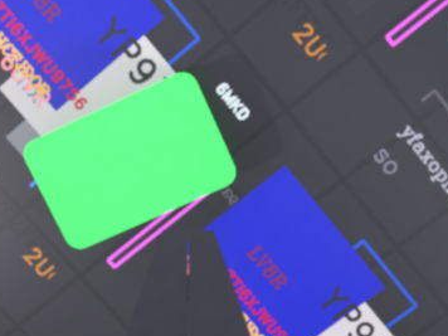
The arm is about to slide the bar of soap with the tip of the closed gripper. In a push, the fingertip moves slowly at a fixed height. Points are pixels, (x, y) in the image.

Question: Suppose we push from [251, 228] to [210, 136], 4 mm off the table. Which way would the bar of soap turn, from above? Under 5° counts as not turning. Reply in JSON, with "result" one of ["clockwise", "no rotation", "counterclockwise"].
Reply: {"result": "counterclockwise"}
